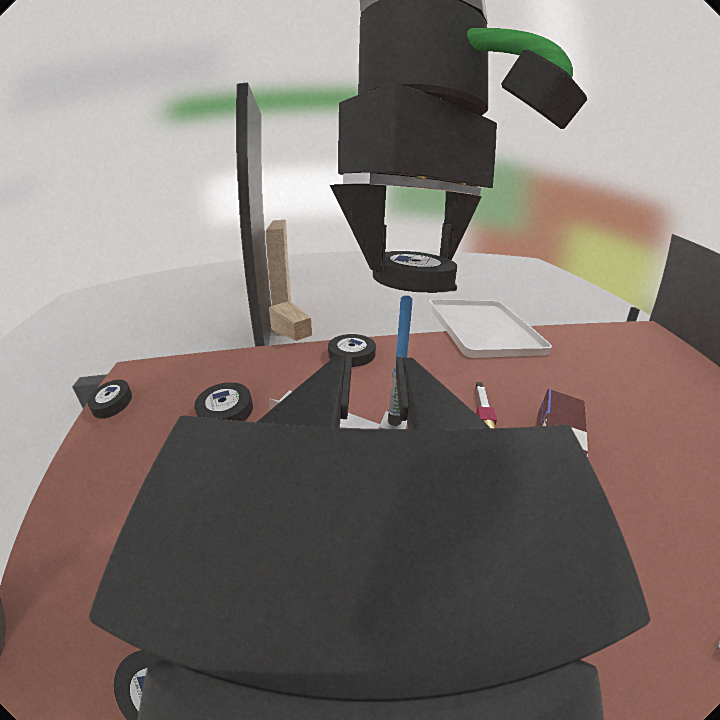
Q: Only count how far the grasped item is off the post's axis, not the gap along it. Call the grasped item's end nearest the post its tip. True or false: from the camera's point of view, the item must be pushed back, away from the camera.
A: False

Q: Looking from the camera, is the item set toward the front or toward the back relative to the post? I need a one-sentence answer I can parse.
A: It is set toward the back.

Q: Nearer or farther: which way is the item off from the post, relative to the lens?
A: Farther

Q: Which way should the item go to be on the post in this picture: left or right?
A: left

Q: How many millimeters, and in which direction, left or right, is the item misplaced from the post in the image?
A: 3.5 mm, right
